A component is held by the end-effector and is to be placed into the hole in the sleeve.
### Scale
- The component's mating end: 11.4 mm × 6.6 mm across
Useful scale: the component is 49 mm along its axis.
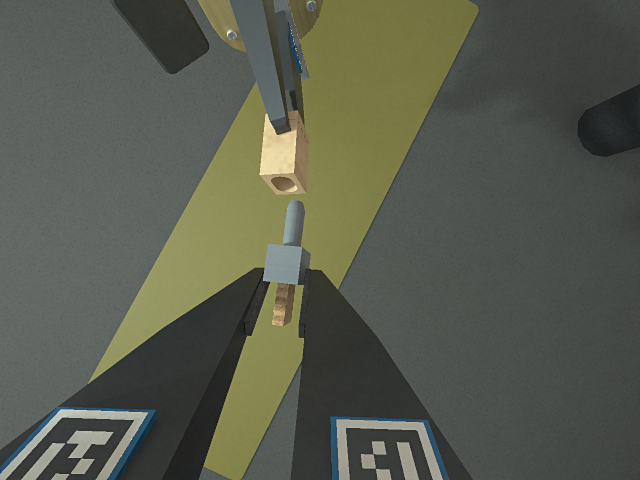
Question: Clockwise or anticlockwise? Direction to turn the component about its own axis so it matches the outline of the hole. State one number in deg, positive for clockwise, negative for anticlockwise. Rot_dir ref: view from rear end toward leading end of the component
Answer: -6

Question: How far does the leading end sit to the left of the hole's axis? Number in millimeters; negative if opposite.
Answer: -5.5

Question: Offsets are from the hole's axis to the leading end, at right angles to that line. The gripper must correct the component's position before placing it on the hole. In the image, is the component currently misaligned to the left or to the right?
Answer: To the right

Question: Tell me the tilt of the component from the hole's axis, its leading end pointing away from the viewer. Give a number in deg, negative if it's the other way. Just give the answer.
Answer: -6

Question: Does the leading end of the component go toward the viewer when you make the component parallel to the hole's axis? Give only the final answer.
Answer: no

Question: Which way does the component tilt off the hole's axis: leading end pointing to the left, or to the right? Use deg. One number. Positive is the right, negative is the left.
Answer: 3

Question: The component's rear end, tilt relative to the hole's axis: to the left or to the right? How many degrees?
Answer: 3° left

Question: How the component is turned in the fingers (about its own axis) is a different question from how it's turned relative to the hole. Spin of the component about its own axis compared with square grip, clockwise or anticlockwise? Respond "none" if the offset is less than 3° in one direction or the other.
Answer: anticlockwise

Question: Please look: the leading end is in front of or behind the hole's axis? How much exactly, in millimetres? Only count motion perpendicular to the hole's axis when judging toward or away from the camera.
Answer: 14.9 mm behind

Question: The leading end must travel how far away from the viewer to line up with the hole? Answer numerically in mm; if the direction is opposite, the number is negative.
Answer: -14.9

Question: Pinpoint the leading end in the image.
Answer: (297, 203)

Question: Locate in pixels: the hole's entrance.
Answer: (284, 184)

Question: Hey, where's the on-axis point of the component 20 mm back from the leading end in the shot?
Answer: (291, 250)

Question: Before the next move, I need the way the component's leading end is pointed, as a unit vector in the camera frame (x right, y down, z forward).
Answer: [0.11, -0.98, 0.14]

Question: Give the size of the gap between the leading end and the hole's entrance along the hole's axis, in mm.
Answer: 0.9

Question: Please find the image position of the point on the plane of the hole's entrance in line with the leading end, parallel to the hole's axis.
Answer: (297, 201)

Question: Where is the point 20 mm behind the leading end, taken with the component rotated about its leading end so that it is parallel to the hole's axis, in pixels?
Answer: (294, 249)
